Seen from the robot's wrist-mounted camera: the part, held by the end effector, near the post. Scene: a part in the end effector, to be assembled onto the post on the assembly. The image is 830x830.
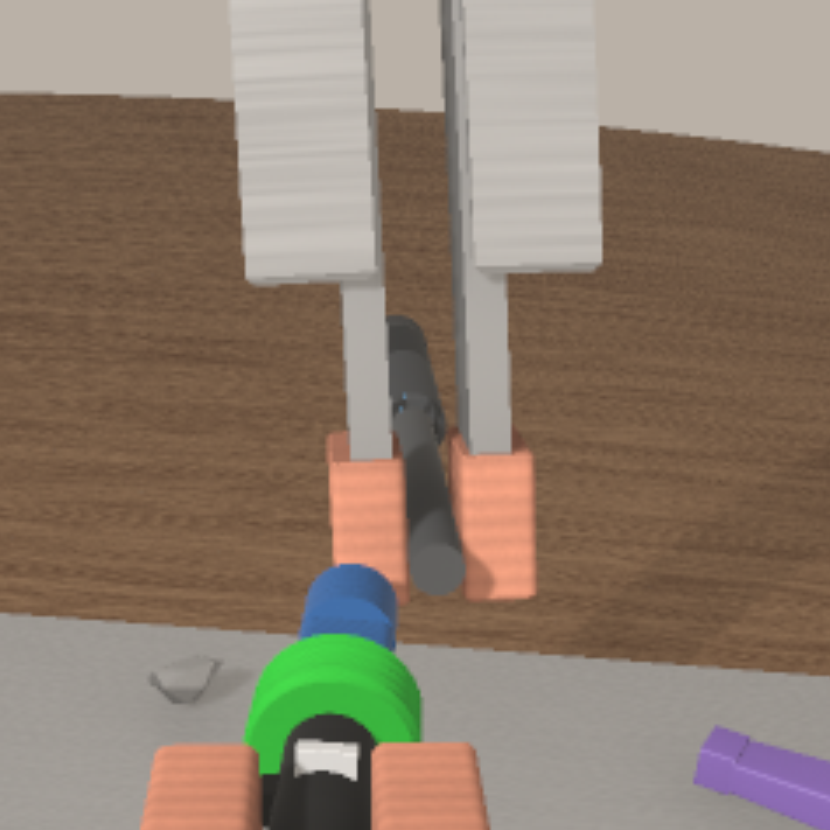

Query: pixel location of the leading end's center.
x=352, y=605

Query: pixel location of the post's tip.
x=438, y=569

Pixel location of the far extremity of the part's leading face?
x=357, y=646

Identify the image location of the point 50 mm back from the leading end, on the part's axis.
x=322, y=820

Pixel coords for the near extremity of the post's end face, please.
x=435, y=544

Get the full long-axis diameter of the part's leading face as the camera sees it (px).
92 px

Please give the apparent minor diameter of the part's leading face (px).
84 px

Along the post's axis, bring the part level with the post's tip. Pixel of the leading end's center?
x=352, y=603

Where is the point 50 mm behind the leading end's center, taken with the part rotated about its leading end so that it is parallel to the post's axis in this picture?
x=361, y=817

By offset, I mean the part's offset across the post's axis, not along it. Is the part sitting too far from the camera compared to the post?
Yes

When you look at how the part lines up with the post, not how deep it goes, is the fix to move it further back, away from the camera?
No

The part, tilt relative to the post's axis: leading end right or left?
Right

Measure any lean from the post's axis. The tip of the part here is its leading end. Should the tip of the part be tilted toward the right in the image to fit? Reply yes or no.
no
